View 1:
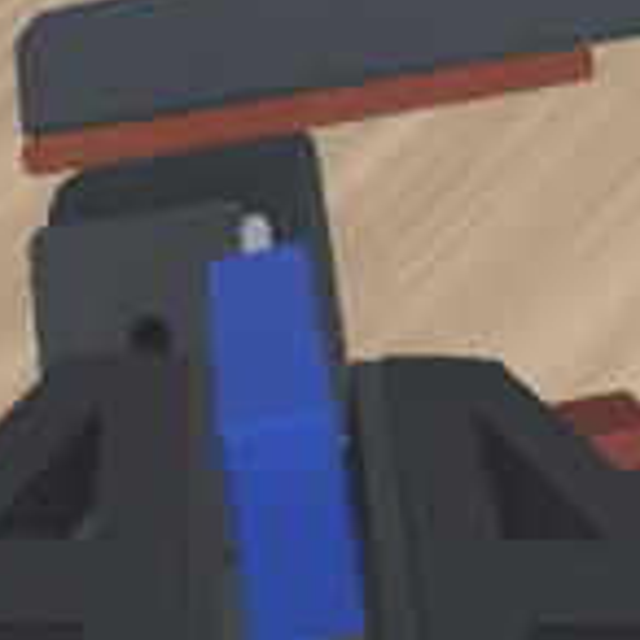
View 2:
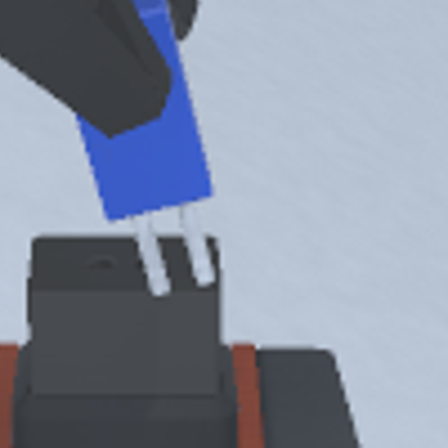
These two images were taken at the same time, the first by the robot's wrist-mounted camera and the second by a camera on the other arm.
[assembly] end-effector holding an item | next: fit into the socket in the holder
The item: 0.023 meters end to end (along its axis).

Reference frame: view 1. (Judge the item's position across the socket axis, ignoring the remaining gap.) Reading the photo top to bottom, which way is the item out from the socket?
Toward the top
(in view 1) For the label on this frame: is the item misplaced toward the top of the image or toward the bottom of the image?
Top
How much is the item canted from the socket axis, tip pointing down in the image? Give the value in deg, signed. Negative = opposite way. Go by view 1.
-12.6
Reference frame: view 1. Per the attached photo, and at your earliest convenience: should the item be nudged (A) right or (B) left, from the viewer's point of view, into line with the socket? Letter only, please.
B
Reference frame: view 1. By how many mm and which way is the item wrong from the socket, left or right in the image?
5.5 mm right
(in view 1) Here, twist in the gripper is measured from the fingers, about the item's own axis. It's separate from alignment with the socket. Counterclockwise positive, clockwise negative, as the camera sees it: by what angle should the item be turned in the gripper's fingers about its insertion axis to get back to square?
-13.1°
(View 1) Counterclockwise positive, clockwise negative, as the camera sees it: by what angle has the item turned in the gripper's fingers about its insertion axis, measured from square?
13.1°
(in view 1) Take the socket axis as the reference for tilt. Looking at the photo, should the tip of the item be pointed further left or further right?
It should be pointed further right.
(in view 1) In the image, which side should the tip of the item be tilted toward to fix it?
Right
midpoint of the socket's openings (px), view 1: [153, 379]
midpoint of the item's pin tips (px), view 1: [261, 264]
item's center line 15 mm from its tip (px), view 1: [280, 419]
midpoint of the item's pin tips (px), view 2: [183, 284]
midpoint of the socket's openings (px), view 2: [124, 262]
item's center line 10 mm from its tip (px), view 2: [152, 171]
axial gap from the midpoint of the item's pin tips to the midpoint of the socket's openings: 0.8 mm
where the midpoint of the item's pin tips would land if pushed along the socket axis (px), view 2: [183, 294]
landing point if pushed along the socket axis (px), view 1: [263, 261]
